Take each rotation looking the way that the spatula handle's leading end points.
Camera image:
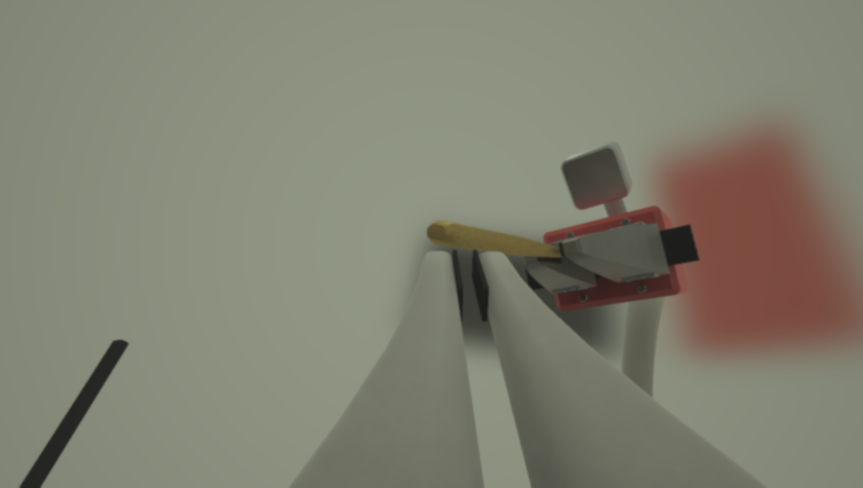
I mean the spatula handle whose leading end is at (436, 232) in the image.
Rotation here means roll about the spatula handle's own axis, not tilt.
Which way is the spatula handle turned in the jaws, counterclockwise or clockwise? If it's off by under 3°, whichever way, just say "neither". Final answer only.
counterclockwise
